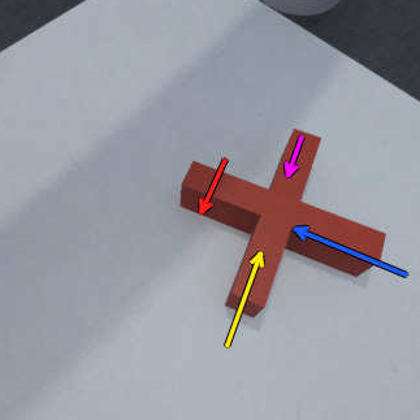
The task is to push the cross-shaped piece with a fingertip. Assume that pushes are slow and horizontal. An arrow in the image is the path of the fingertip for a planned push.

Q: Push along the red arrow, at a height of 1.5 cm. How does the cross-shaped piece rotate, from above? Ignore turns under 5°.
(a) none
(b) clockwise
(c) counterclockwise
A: c
